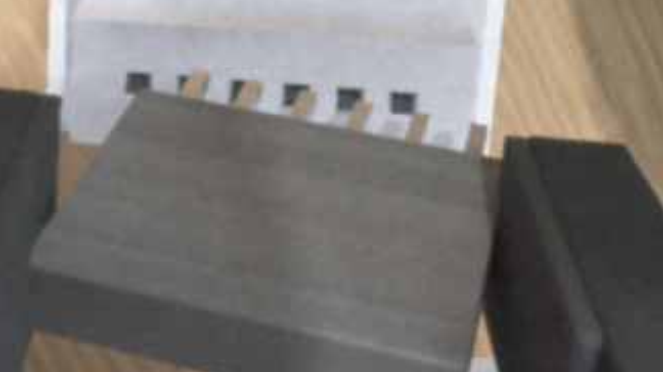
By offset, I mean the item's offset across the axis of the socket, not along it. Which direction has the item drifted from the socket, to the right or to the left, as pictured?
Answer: It has drifted to the right.
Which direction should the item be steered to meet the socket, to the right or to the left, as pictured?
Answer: It should be steered to the left.
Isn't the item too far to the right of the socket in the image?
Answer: Yes
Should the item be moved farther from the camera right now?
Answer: Yes
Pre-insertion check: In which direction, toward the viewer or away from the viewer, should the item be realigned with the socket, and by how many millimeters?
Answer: Away from the viewer, 2.2 mm
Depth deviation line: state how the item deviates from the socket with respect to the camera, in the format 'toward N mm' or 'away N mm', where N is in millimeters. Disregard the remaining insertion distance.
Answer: toward 2.2 mm
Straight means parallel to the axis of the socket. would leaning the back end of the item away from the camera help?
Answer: no
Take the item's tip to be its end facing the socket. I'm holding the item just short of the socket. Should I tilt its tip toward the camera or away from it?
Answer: Away from the camera.
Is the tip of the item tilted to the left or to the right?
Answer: The tip is tilted to the right.
